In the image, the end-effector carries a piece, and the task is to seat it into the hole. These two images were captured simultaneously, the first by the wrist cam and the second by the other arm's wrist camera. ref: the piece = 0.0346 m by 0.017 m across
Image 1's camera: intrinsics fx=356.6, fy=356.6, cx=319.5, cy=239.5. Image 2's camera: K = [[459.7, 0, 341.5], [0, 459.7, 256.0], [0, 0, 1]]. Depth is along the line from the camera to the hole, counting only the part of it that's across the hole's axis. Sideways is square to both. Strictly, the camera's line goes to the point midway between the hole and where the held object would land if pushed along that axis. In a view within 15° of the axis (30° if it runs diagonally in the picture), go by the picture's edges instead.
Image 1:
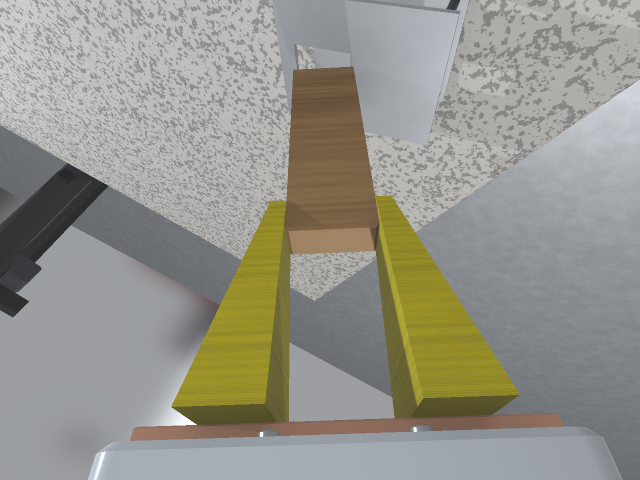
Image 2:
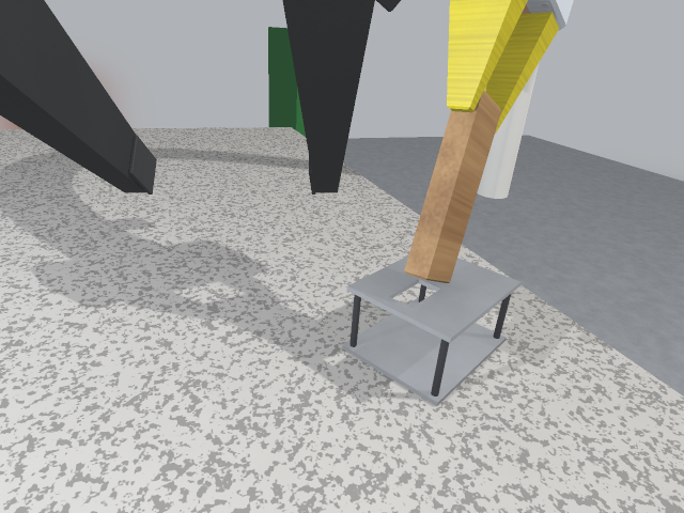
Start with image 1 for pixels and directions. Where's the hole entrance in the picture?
(322, 63)

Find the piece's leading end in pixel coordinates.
(323, 81)

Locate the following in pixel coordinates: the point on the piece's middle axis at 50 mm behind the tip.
(326, 131)

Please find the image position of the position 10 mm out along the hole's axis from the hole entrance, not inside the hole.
(315, 72)

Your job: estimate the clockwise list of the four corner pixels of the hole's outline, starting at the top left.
(293, 44), (350, 53), (349, 82), (297, 72)

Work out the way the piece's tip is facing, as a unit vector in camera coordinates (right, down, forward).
[-0.02, -0.78, 0.62]

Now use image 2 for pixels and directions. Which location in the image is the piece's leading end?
(427, 278)

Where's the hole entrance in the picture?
(415, 292)

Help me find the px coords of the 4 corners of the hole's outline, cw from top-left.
(388, 296), (419, 279), (441, 288), (411, 307)

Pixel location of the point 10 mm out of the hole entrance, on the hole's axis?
(417, 279)

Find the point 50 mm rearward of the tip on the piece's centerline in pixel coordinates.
(448, 205)

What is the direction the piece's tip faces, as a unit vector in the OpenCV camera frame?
[-0.27, 0.96, 0.07]

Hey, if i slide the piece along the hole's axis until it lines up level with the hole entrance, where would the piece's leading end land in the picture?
(424, 292)

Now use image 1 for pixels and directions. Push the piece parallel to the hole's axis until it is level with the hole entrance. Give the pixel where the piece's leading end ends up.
(330, 71)

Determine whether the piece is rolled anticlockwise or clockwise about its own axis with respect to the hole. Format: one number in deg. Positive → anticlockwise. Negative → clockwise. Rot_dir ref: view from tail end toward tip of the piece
0

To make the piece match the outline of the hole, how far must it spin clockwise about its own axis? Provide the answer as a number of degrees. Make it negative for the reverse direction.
0

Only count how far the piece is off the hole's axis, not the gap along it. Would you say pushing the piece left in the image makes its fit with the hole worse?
No

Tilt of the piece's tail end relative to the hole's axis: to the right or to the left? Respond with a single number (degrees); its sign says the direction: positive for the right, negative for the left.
17

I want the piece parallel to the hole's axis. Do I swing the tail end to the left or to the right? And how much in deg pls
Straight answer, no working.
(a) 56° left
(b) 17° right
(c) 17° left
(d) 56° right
c

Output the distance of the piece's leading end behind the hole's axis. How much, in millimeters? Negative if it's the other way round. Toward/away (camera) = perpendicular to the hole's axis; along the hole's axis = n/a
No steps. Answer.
0.7

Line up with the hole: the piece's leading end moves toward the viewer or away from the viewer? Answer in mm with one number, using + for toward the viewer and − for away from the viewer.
0.7

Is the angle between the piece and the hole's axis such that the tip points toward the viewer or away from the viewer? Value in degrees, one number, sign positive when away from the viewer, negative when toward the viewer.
18

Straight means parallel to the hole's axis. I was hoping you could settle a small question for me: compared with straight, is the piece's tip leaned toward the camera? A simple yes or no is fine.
No
